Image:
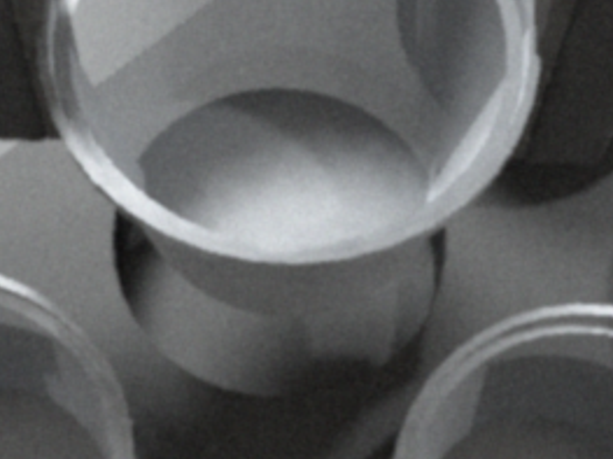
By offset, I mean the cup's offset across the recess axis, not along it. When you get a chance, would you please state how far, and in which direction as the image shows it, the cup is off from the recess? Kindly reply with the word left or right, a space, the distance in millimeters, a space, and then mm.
right 0.7 mm

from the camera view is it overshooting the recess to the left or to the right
to the right

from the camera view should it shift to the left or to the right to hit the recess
to the left
